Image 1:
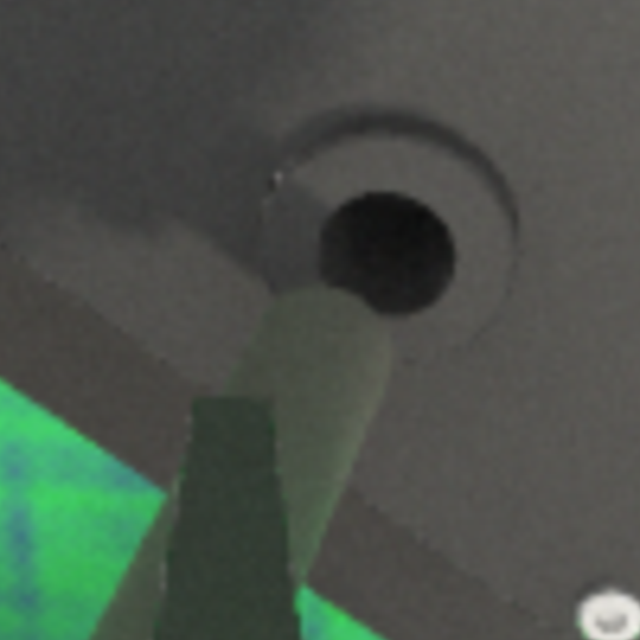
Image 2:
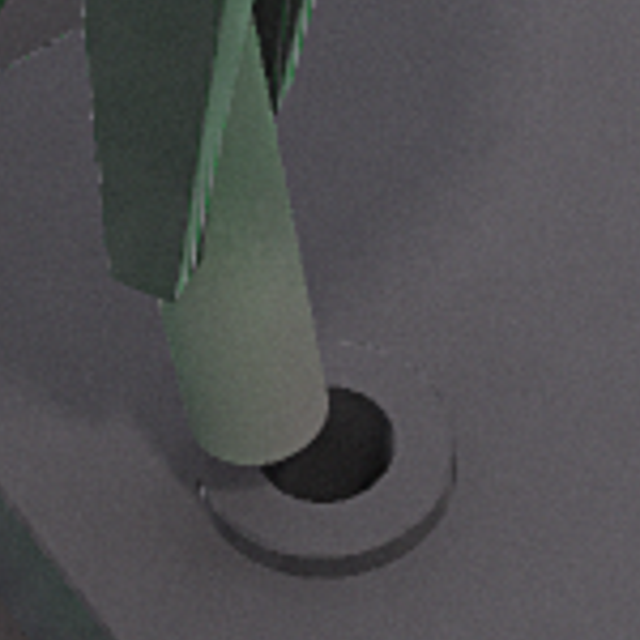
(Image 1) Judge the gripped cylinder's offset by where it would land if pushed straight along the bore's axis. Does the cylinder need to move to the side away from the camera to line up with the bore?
No

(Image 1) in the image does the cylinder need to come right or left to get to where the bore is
right

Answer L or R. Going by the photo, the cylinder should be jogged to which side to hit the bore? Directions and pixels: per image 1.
R

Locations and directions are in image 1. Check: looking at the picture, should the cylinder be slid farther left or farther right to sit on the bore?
Farther right

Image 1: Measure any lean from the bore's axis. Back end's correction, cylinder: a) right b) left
a

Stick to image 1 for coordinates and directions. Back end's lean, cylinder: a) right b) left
b
